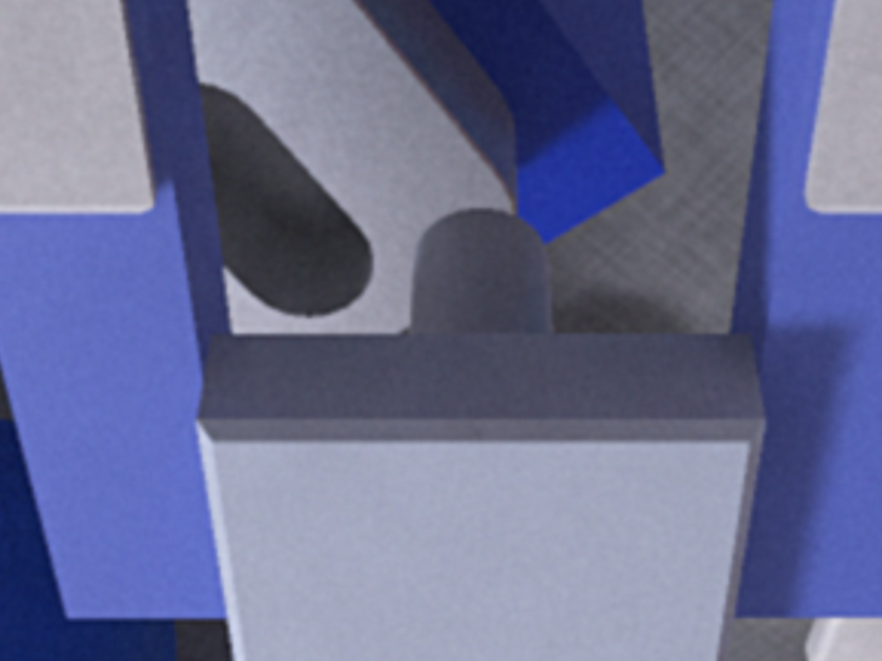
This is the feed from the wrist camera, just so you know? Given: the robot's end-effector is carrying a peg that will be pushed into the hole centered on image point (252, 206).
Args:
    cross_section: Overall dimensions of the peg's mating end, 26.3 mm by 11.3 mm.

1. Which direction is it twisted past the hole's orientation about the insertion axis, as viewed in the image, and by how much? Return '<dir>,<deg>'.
clockwise,36
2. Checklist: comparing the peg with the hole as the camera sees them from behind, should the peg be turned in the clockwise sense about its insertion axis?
No
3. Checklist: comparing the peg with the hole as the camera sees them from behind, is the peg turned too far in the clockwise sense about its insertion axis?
Yes
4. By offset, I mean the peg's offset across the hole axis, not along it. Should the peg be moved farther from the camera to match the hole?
Yes
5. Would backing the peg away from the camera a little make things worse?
No
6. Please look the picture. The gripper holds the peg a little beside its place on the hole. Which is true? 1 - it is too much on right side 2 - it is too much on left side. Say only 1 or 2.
1
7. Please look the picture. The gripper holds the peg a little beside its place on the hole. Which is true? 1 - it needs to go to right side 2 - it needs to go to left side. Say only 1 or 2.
2
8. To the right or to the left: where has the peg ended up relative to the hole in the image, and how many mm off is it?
To the right, 21.3 mm
